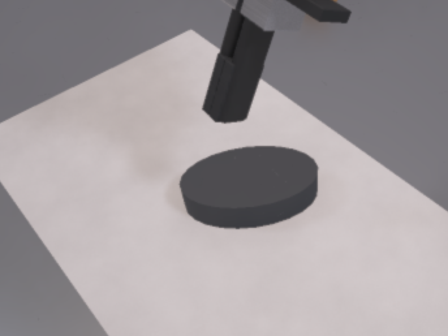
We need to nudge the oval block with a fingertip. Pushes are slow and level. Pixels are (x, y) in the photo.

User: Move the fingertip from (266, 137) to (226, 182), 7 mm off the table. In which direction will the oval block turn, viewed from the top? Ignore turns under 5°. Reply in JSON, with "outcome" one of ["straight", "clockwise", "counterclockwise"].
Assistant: {"outcome": "counterclockwise"}
